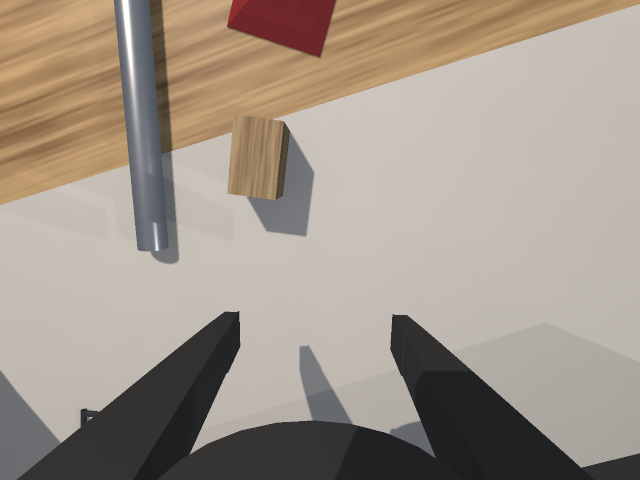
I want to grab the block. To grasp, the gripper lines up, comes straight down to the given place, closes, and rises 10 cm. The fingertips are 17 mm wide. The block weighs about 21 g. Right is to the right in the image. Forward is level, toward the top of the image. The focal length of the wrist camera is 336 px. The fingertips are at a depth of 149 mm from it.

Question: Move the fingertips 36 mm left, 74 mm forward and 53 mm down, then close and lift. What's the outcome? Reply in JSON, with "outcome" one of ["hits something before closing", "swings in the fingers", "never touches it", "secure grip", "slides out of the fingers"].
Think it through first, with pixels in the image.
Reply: Open fingertips: (190, 161) and (311, 163)
Their height above the table: 17 mm
Way in: clear.
The fingers overlap it by 19 mm from their tips.
Width at the pads: 25 mm
Once gripped, the pads press on it head-on.
Weight: about 21 g
Center of mass: (261, 159), 1 mm horizontally from the middle of where it's gripped
The pads can hold that.
Answer: {"outcome": "secure grip"}

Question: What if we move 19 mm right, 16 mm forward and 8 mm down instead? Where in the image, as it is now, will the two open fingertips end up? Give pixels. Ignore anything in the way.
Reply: (284, 288) and (430, 291)

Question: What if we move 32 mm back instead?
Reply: (243, 393) and (388, 395)
